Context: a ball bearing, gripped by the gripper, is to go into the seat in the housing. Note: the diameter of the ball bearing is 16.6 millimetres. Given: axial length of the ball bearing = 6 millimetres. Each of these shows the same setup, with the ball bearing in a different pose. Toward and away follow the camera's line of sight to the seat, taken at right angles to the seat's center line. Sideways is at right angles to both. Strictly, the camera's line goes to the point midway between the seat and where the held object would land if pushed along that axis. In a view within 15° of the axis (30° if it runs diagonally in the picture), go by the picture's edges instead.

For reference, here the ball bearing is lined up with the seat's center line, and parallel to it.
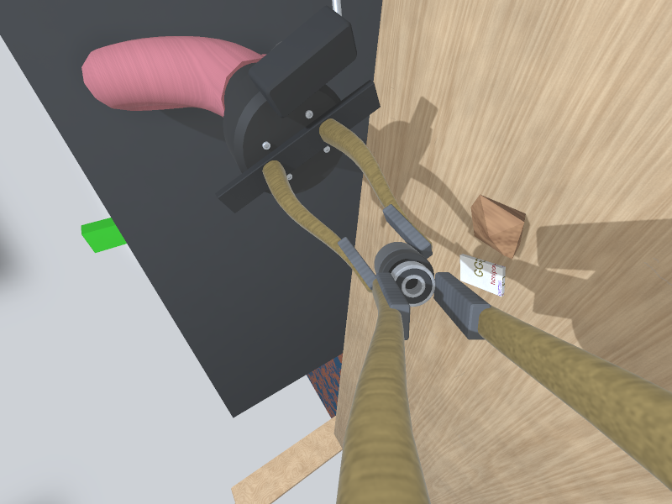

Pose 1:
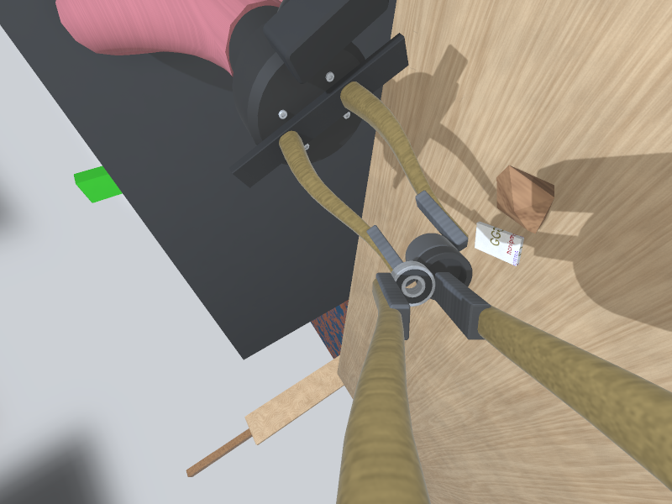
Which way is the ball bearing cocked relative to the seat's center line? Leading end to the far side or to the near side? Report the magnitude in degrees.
Far side, 5°

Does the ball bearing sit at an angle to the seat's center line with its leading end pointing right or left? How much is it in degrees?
Left, 4°
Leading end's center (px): (409, 280)
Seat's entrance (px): (445, 277)
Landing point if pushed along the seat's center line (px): (409, 279)
